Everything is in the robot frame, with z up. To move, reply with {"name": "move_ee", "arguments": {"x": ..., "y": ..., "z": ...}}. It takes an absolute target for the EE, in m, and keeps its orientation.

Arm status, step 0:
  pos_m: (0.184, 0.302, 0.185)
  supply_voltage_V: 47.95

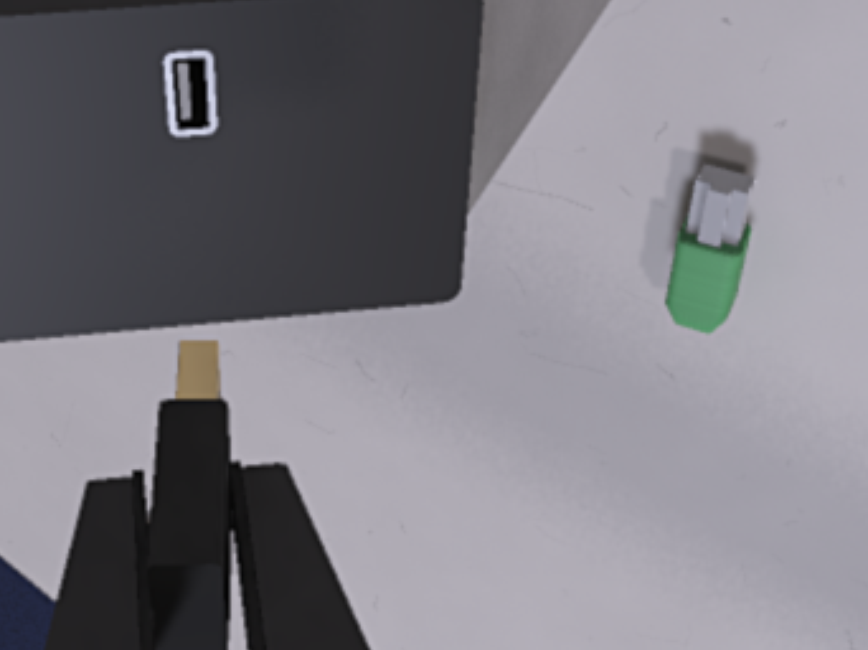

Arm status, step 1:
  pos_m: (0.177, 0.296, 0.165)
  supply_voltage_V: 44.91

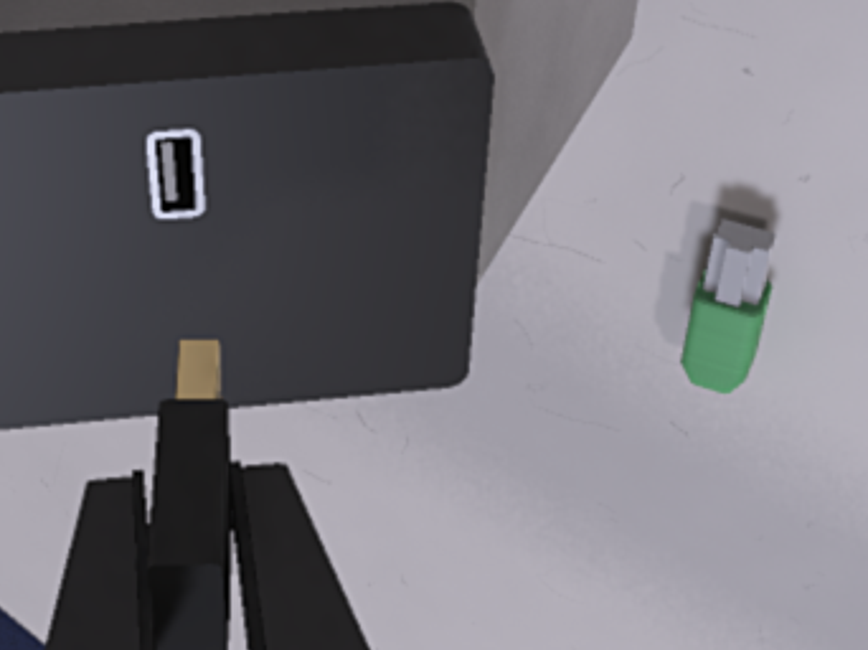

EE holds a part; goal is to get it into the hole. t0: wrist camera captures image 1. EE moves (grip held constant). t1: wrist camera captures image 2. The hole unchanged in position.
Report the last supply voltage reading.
44.91 V
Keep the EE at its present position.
{"name": "move_ee", "arguments": {"x": 0.177, "y": 0.296, "z": 0.165}}
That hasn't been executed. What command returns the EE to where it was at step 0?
{"name": "move_ee", "arguments": {"x": 0.184, "y": 0.302, "z": 0.185}}
